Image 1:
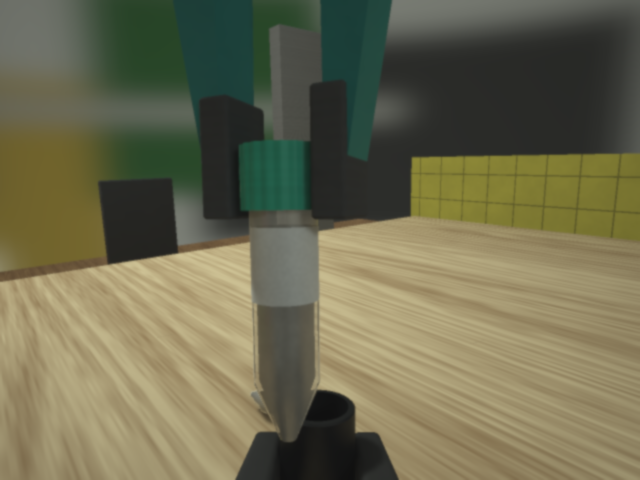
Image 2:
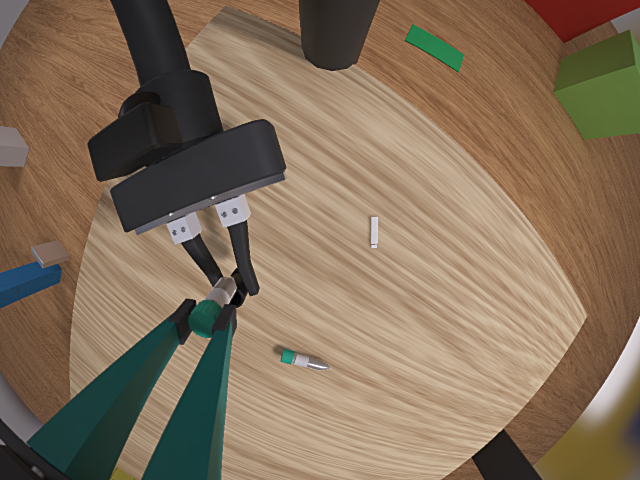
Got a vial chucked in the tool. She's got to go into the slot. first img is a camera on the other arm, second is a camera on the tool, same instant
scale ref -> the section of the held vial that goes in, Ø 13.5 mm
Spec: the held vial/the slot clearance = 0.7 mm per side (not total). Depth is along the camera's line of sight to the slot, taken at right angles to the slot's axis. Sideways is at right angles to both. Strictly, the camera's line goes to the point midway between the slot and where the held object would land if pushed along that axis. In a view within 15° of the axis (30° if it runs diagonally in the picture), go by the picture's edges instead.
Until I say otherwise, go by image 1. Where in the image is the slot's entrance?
(317, 405)

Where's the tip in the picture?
(288, 437)

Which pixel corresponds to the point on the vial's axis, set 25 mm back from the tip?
(286, 318)

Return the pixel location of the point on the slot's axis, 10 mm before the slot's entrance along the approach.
(317, 365)

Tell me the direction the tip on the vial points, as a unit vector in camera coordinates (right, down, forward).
[0.01, 1.00, 0.08]

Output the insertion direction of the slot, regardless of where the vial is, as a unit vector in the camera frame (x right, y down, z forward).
[-0.01, 1.00, 0.09]

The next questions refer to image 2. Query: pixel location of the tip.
(231, 278)

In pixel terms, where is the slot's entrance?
(231, 297)

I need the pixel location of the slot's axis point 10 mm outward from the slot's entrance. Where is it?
(228, 304)

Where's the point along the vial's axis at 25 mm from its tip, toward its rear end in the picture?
(221, 294)

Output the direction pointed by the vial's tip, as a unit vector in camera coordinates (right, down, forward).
[-0.06, -0.26, 0.96]

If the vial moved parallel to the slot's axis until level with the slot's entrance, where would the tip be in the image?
(231, 278)

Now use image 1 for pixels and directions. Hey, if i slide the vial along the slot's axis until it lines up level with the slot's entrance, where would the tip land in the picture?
(288, 438)

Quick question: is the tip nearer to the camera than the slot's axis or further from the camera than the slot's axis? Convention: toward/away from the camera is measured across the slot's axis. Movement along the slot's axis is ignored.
Nearer

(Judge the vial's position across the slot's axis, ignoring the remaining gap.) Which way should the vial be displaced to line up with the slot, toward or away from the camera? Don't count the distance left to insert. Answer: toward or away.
away

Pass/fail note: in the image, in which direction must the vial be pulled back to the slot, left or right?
Right

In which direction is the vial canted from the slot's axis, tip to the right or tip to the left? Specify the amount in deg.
1° right
